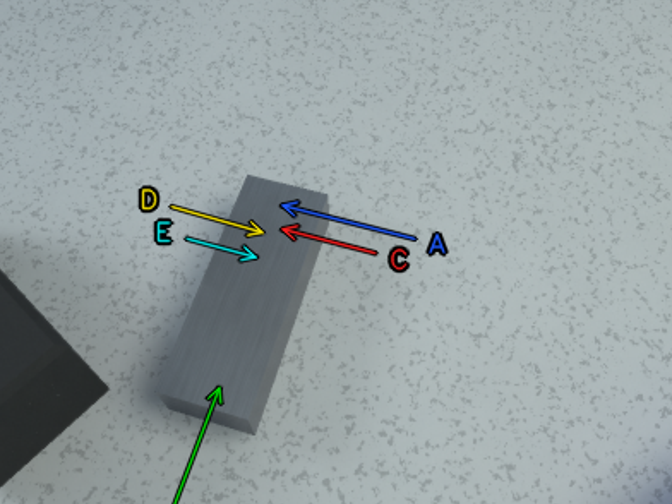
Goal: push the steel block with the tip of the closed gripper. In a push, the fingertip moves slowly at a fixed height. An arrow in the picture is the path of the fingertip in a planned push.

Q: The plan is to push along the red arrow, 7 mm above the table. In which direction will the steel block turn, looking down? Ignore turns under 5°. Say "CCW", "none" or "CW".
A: CCW
